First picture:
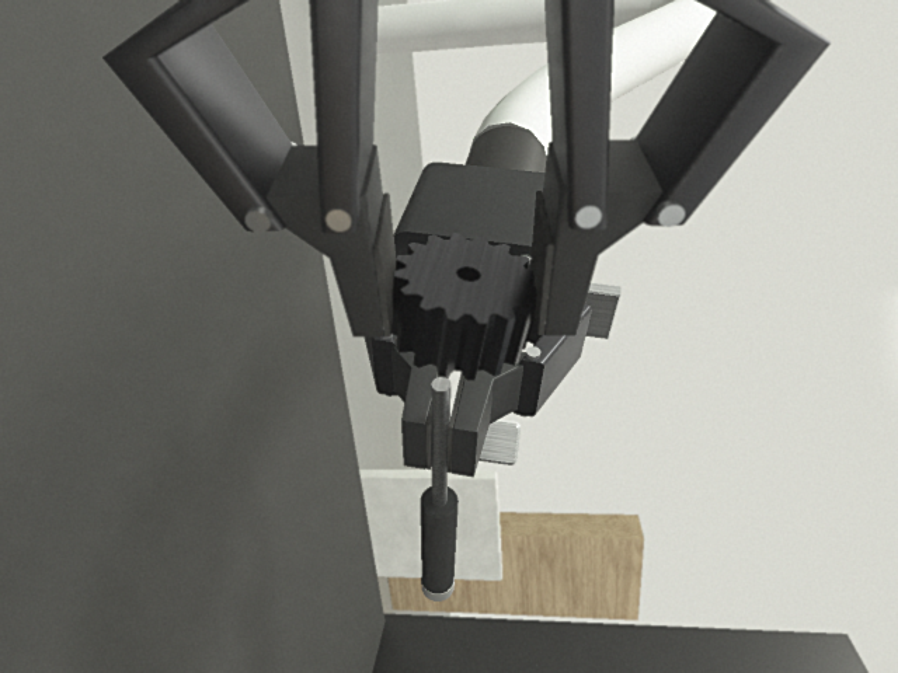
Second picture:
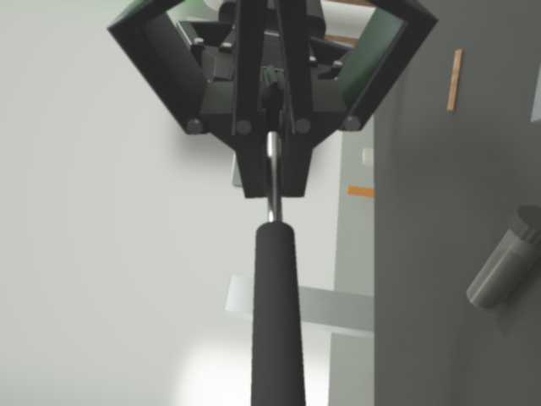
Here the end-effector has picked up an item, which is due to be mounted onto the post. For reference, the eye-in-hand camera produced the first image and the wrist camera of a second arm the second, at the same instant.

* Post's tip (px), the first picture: [441, 384]
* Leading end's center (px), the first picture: [458, 330]
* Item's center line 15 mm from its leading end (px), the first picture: [467, 282]
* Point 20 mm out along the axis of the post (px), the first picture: [442, 329]
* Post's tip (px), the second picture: [273, 136]
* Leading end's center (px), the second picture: [264, 113]
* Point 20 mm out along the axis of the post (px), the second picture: [273, 113]
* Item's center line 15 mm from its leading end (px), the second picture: [261, 98]
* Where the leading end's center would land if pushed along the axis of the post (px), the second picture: [264, 137]
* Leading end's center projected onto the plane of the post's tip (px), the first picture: [456, 387]
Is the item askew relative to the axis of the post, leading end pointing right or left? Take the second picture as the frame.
Right
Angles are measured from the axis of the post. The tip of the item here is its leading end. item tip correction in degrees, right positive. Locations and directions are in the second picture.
-5.8
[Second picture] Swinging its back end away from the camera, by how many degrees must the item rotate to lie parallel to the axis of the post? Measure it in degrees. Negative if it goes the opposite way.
1.1
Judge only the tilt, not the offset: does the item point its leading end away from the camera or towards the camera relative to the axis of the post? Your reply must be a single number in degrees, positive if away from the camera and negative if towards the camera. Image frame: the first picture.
-0.3
